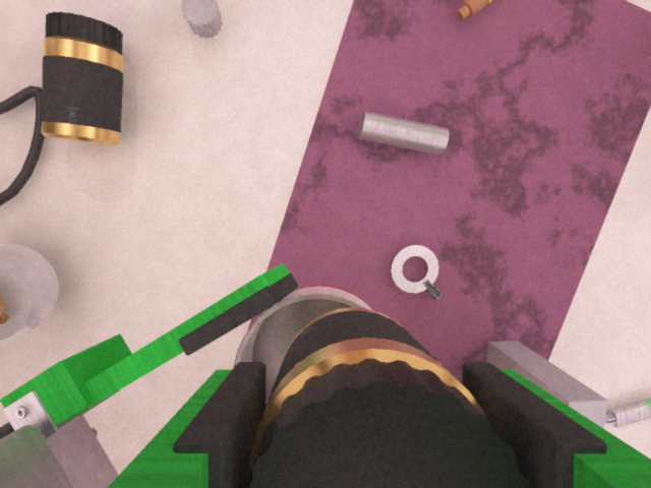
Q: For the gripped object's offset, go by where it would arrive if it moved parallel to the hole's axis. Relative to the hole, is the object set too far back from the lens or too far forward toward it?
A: Too far forward toward the lens, 1.7 mm.
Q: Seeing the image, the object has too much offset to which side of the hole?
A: The right
